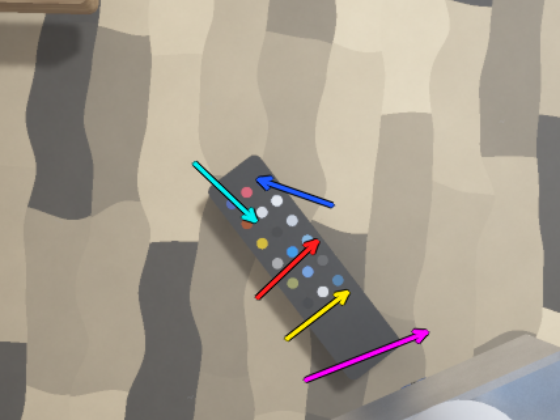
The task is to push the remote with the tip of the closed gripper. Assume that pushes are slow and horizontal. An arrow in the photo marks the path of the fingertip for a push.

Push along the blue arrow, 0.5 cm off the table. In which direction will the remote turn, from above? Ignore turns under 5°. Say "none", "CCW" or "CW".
CCW

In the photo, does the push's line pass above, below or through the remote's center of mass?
Above it

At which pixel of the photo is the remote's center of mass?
(304, 266)

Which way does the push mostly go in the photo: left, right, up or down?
left
